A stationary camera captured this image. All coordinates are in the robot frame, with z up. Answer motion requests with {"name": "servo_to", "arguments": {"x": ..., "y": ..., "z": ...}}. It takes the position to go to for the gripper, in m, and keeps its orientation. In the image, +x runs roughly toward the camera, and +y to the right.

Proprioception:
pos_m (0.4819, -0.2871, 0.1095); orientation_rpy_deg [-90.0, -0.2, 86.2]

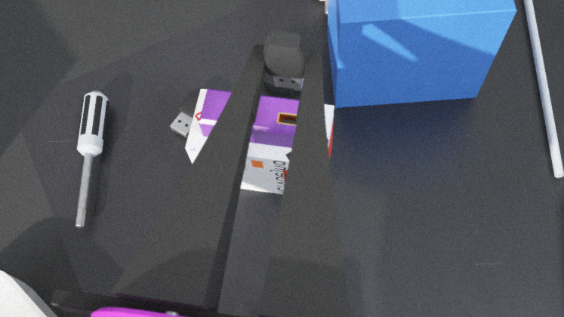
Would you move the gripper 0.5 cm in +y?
{"name": "servo_to", "arguments": {"x": 0.4819, "y": -0.2821, "z": 0.1095}}
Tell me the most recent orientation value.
[-90.0, -0.2, 86.2]
